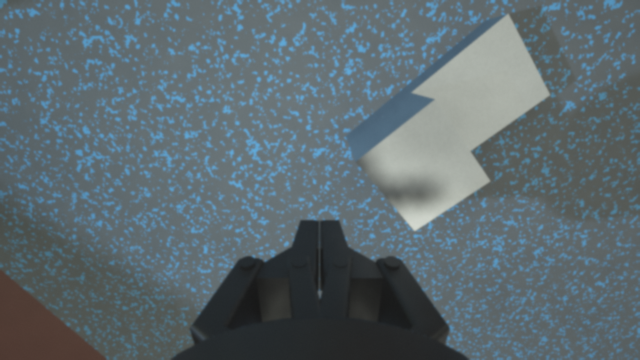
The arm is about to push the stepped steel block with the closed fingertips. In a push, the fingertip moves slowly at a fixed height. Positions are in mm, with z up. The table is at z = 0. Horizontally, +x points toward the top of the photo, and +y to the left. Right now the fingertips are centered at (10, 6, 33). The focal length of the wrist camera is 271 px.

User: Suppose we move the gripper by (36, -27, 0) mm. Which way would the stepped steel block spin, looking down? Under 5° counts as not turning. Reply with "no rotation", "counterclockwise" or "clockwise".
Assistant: clockwise
